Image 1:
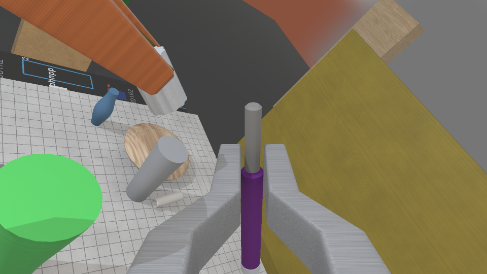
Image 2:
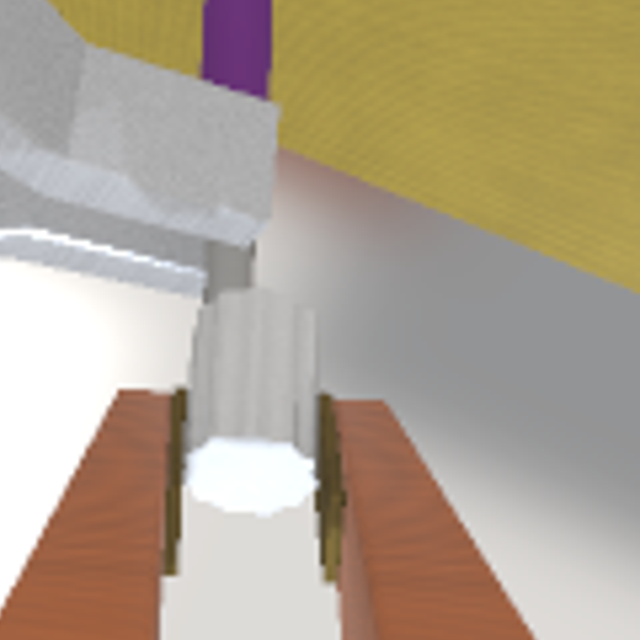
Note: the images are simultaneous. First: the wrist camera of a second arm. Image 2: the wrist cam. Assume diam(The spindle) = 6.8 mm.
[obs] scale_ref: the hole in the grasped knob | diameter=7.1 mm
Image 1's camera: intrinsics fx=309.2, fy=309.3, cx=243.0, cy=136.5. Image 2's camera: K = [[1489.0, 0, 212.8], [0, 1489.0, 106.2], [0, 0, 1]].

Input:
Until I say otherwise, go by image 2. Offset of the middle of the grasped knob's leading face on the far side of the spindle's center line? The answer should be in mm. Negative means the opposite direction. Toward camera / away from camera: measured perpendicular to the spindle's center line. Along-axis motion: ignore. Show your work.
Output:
Image 2: leading end at (256, 328), spindle at (225, 392)
Image 1: leading end at (169, 104), spindle at (253, 104)
Let g be the gap along the axis, d the offset away from image 2's camera, and s the offset to the right in image 2
s ≈ 3.6 mm
In image 2 it looks -7.1 mm out along the axis: 0.94 g + 0.33 d = -7.1
In image 1 it looks -30.9 mm across the axis (right is positive): 0.92 d - 0.39 s = -30.9
Solving: g = 3.7 mm, d = -32.1 mm
So: -32.1
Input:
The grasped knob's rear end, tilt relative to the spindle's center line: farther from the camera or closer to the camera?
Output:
closer
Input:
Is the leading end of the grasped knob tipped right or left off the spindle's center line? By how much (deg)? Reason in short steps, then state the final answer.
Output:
Leading end at (256, 328)
10 mm back along its center line: (253, 401)
If it were straight, that would be at (255, 414)
The difference has a component of 2.7 px left
At about 9.3 px/mm, that's 2.7 / 9.3 = 0.3 mm
Its rear end leans asin(0.3 / 10) = 2° that way, so its leading end points right
So: right, 2 degrees
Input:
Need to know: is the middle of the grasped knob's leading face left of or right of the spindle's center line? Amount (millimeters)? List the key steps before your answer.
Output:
Leading end at (256, 328), spindle at (225, 392)
Gap along the axis ≈ 3.8 mm
Pushed straight on, it lands at (257, 296)
Its miss has a component of 29.1 px right
Scale that way ≈ 8.18 px/mm
Offset = 29.1 / 8.18 = 3.6 mm
So: right, 3.6 mm
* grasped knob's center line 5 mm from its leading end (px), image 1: (163, 92)
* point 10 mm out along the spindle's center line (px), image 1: (253, 80)
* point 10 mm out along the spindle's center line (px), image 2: (223, 467)
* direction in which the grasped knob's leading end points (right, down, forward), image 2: [0.06, -0.67, 0.74]
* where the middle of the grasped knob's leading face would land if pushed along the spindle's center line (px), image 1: (170, 113)
